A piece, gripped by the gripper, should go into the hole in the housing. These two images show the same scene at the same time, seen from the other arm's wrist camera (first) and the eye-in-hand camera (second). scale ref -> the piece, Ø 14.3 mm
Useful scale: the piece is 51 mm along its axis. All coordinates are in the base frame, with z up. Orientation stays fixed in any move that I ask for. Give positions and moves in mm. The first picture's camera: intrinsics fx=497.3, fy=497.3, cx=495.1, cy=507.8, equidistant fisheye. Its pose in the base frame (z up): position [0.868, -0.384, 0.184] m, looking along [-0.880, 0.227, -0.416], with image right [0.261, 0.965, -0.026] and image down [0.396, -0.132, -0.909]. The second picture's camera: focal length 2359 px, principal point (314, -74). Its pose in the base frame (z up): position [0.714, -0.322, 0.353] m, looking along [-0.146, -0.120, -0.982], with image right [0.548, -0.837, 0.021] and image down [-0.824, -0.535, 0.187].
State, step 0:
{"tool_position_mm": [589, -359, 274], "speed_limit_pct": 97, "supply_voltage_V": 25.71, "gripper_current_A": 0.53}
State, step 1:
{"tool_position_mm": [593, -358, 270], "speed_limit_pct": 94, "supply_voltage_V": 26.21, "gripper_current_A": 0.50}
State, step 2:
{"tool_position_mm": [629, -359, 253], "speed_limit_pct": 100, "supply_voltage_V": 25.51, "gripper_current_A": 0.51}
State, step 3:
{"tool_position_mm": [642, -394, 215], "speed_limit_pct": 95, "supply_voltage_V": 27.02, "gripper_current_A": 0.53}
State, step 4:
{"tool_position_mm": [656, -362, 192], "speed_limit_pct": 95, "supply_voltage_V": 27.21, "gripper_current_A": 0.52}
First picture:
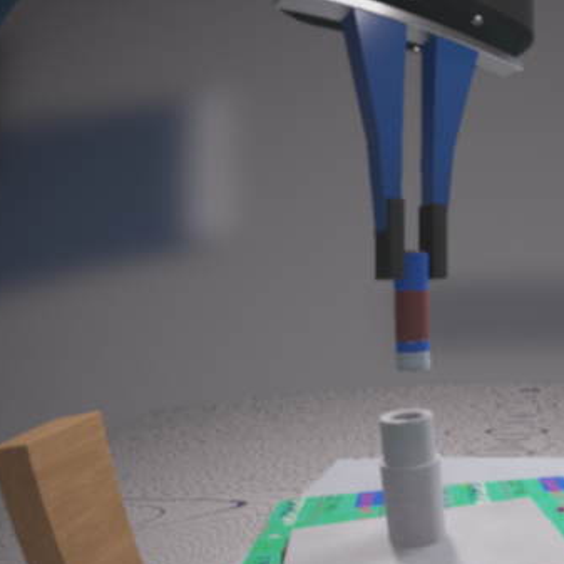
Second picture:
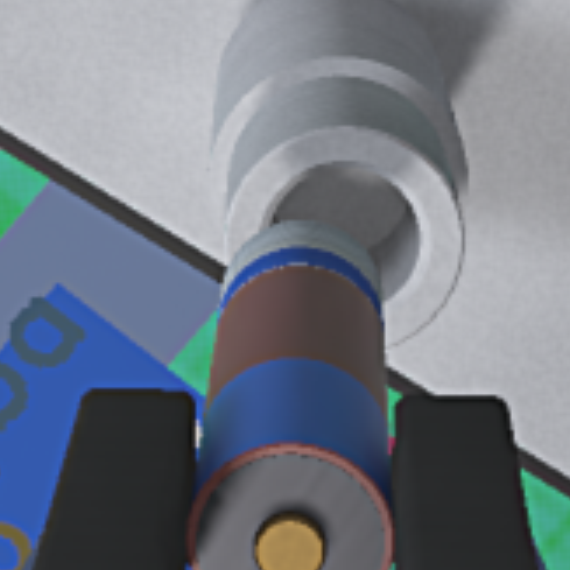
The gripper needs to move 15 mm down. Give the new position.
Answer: [656, -362, 177]
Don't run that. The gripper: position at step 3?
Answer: [642, -394, 215]
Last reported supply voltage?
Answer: 27.21 V
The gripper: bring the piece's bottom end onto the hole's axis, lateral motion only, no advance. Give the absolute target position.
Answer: [657, -367, 192]
